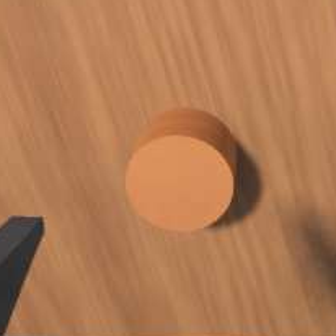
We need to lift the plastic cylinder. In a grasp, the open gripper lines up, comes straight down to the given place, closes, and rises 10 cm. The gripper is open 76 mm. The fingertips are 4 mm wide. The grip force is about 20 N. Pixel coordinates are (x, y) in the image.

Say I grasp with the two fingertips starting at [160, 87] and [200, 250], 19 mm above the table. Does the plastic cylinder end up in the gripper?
Yes.
